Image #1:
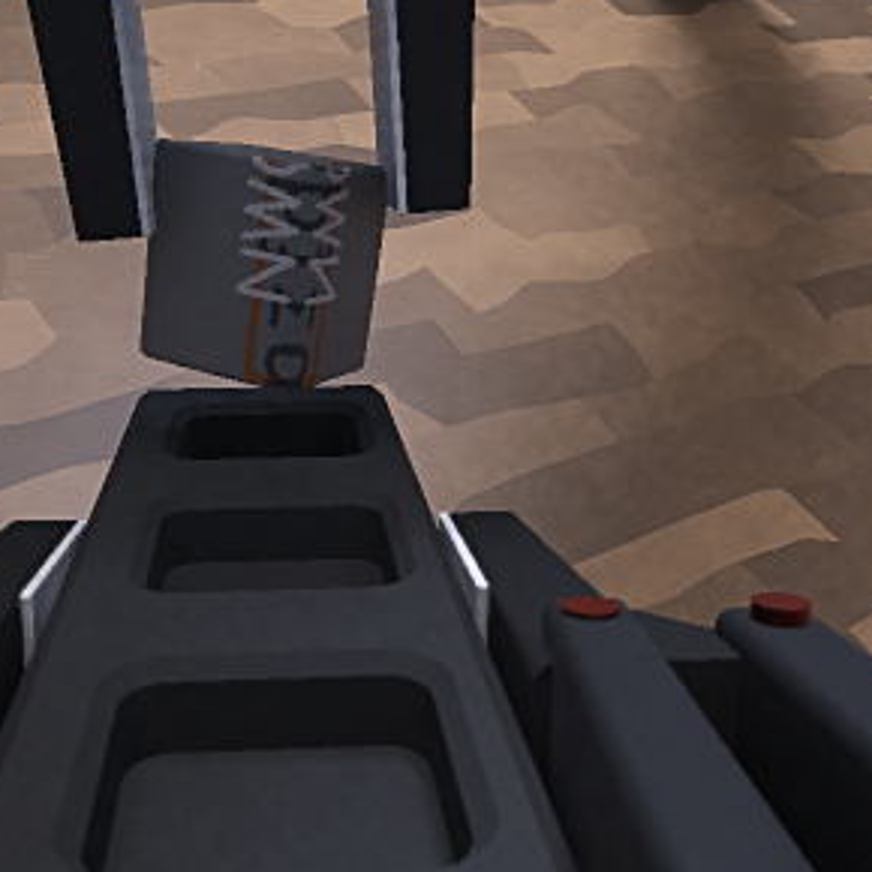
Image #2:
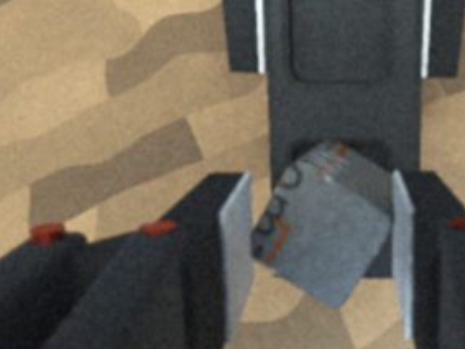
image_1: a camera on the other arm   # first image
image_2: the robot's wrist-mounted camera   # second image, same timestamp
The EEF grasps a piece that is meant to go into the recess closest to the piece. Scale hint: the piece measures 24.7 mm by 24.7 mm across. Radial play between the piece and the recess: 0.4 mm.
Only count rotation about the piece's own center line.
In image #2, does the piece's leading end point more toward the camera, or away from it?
away
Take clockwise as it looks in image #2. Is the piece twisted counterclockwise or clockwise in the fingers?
clockwise
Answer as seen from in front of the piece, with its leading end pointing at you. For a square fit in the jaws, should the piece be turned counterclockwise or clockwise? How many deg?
clockwise, 30 degrees
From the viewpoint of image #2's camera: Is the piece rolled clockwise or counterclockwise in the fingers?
clockwise
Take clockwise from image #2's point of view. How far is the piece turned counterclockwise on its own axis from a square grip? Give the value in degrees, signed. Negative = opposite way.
-30
